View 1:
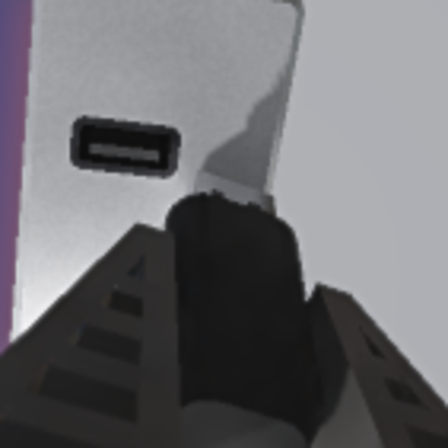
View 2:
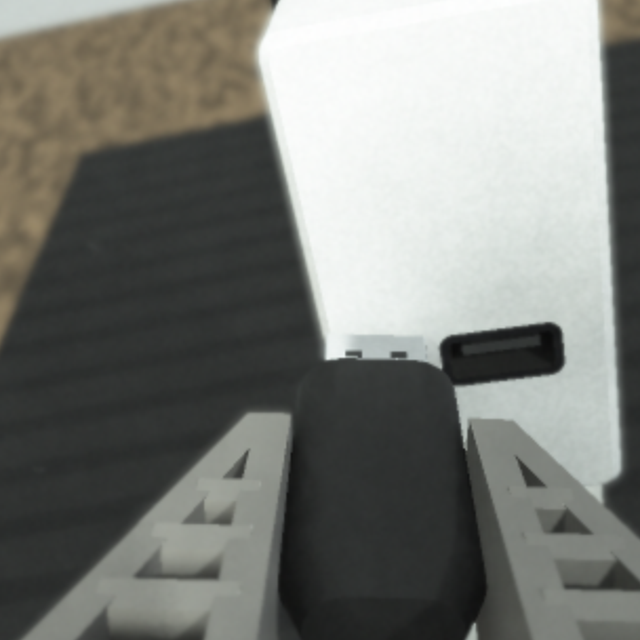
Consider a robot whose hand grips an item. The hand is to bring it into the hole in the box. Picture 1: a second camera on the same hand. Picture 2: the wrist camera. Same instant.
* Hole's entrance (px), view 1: (125, 147)
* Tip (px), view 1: (229, 195)
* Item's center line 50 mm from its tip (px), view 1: (237, 425)
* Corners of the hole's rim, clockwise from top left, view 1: (80, 123), (173, 134), (168, 171), (77, 160)
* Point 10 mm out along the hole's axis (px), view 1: (124, 171)
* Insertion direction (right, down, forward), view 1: [-0.07, -0.43, 0.90]
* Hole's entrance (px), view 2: (502, 355)
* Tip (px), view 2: (374, 350)
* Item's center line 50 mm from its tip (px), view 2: (383, 615)
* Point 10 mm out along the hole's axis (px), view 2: (507, 400)
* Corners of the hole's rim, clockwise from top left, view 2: (448, 343), (552, 329), (555, 366), (453, 379)
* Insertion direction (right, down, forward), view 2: [0.06, -0.59, 0.81]
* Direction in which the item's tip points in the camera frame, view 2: [0.01, -0.50, 0.86]
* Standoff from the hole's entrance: 2.2 mm
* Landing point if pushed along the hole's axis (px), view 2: (375, 341)
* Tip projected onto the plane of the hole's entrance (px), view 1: (228, 190)
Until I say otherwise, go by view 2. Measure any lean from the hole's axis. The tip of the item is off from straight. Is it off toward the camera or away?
away
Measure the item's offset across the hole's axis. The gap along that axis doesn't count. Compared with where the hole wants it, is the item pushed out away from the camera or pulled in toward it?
Pulled in
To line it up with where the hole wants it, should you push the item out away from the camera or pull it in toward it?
Push out
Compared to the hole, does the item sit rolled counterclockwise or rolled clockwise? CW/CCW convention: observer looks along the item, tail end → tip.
Clockwise
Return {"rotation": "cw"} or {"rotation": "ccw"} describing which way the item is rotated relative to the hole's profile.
{"rotation": "cw"}
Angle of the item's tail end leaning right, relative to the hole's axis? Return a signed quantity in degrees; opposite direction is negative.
3.0
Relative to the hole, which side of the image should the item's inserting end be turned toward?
Right
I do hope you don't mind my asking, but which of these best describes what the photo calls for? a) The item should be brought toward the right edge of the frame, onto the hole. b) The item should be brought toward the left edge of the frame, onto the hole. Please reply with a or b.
a
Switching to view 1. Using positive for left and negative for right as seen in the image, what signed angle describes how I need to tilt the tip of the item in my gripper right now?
4.9°
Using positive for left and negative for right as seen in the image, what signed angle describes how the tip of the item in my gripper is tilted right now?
-4.9°
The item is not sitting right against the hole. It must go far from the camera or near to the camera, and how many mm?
Near to the camera, by 8.1 mm.
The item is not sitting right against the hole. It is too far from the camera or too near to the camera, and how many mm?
Too far from the camera, by 8.1 mm.
